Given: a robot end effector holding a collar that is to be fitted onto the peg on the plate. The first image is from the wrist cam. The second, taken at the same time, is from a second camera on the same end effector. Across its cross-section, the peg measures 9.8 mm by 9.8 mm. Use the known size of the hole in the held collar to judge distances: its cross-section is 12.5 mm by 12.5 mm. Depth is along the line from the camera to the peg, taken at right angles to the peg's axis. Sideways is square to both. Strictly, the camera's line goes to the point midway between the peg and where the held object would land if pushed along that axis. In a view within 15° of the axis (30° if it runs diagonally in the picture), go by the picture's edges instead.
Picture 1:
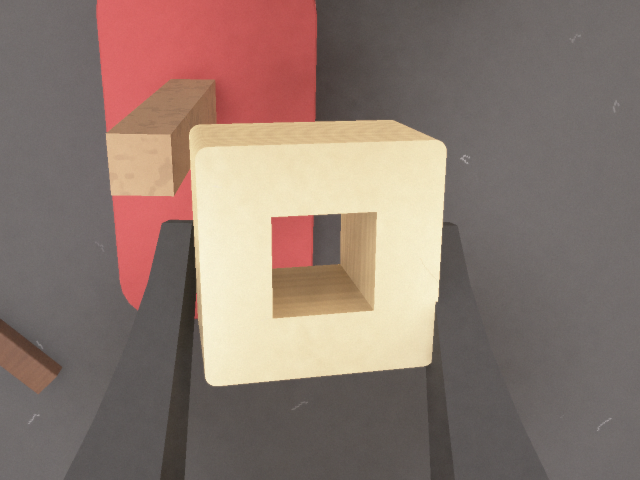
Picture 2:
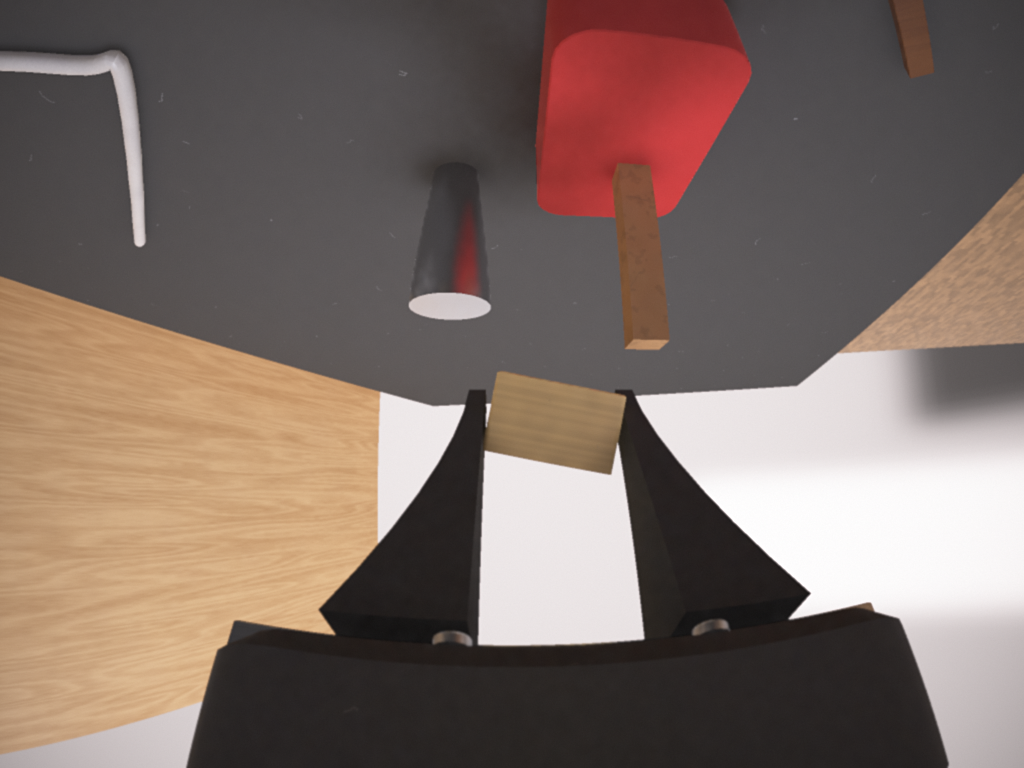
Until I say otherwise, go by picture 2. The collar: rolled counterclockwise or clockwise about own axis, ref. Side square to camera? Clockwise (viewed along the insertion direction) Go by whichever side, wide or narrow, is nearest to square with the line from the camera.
clockwise
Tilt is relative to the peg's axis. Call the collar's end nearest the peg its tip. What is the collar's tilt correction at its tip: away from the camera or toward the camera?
The tip needs 2° away from the camera.
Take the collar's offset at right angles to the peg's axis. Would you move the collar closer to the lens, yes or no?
No
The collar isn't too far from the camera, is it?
No, it isn't.
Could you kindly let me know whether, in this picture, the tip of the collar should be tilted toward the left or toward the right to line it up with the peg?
The tip should be tilted toward the left.
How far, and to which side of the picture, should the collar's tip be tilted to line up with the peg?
12° to the left
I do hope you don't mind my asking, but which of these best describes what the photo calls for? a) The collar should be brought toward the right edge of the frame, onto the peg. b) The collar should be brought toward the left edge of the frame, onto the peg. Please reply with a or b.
a
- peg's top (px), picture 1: (140, 165)
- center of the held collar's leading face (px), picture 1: (297, 225)
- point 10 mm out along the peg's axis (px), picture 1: (124, 184)
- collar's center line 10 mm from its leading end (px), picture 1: (311, 246)
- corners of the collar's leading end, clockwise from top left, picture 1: (188, 124), (399, 119), (392, 312), (198, 327)
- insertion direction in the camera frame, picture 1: [-0.01, -0.36, 0.93]
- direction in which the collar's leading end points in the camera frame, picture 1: [-0.21, -0.29, 0.93]
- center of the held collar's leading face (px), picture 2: (557, 389)
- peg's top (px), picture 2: (646, 344)
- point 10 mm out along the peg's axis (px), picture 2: (648, 381)
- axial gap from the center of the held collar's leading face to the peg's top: 12.8 mm
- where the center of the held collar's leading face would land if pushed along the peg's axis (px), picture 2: (556, 338)
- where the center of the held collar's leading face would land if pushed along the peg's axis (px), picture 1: (299, 197)
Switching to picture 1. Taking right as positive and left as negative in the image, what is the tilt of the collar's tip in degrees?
-9°
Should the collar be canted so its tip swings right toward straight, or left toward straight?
Right
